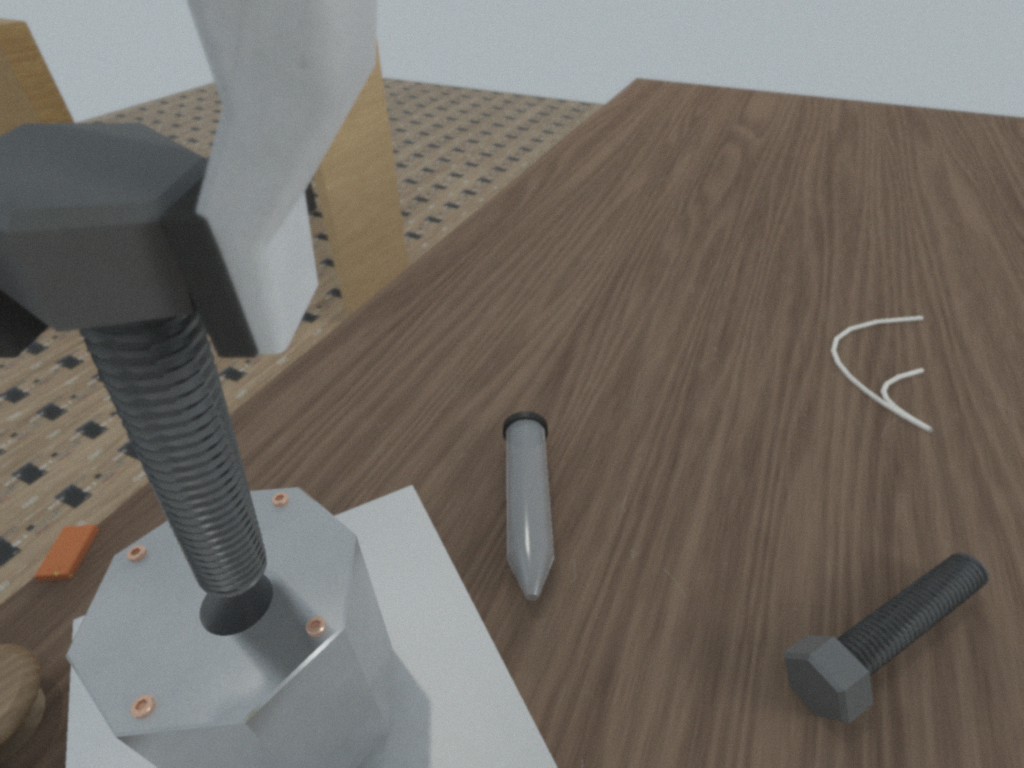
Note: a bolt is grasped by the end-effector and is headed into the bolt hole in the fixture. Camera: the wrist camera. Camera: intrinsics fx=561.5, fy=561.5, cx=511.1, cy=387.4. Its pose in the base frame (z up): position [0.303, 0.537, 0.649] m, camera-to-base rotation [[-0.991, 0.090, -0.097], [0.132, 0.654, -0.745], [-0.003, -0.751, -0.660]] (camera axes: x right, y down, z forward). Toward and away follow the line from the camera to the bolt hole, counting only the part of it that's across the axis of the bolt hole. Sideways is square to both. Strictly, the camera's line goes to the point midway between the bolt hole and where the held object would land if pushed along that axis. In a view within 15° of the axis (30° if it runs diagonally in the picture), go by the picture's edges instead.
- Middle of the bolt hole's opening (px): (236, 601)
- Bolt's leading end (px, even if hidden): (232, 567)
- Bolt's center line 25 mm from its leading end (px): (216, 523)
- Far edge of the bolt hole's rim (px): (222, 578)
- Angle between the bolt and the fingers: 10°
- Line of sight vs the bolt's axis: 31°
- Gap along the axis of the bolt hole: 11.2 mm
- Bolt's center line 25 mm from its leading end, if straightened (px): (202, 518)
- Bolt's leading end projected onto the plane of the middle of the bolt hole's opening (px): (244, 587)
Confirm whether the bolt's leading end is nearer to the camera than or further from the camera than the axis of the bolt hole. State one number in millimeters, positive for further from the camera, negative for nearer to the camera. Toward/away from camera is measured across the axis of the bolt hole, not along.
3.1
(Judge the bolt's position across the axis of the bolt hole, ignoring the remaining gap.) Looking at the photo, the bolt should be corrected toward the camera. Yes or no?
Yes
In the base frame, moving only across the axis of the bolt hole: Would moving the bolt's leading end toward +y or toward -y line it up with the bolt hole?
+y
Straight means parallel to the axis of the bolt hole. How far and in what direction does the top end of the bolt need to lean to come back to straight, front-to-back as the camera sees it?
9° away from the camera
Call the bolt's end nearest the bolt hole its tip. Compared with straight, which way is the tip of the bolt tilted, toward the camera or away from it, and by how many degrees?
Away from the camera, 9°
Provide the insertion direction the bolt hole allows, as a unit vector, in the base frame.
[0.00, 0.00, -1.00]
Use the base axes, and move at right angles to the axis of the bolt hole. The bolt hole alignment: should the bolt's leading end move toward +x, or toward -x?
+x
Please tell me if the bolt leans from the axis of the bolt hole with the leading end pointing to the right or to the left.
Left
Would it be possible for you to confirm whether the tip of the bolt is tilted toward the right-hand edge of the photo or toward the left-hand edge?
It is tilted toward the left-hand edge.
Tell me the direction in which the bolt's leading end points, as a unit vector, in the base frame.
[0.16, -0.08, -0.98]
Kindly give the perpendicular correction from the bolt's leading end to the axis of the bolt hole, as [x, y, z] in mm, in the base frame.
[1.2, 4.8, 0.0]
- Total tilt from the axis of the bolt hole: 10°
